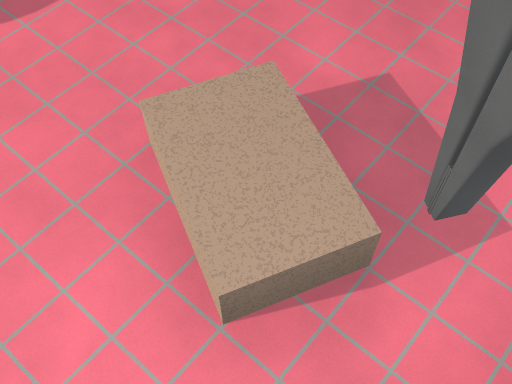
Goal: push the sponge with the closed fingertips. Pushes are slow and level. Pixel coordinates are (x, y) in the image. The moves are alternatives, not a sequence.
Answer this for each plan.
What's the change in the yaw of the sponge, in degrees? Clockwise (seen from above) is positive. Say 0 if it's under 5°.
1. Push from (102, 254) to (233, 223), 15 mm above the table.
-15
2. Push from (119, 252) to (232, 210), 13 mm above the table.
-7
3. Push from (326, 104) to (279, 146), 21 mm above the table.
0
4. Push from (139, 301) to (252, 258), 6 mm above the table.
-20
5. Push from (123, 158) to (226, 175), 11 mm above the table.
10
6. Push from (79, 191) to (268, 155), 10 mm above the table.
34
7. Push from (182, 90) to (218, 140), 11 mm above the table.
0
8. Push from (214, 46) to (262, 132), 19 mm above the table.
12
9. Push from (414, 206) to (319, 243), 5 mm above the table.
17
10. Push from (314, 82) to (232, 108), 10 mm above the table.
-22
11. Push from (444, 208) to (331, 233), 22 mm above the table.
15
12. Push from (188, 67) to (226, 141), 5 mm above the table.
0
